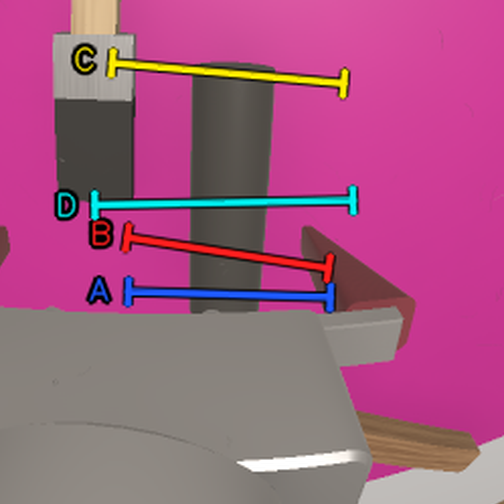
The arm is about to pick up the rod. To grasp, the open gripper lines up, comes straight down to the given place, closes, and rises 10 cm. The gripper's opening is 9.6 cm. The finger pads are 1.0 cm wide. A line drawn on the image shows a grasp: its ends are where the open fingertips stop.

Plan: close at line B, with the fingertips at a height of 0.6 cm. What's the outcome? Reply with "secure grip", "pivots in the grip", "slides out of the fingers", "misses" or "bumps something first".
secure grip
